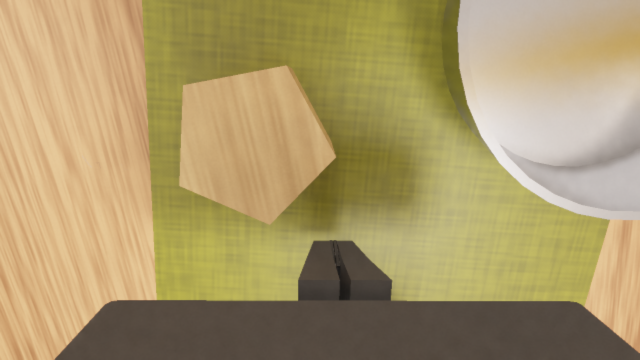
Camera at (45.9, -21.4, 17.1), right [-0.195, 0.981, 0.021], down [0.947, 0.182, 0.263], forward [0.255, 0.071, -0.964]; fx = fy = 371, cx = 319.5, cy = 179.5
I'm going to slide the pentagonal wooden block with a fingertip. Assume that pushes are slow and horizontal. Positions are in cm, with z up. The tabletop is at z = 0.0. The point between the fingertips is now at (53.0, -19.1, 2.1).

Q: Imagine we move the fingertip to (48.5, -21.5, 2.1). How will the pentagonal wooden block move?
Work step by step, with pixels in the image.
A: The push goes from (332, 252) to (298, 143).
In the image, it goes mostly up.
The center of mass is at (258, 138).
The push's line passes right of the center of mass.
Pushing up, right of the center of mass, turns it counterclockwise.
Answer: It slides, and turns counterclockwise by about 25° (seen from above).

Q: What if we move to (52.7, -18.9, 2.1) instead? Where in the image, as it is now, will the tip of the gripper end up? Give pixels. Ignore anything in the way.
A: (338, 246)

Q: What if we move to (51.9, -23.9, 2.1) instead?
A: (227, 209)
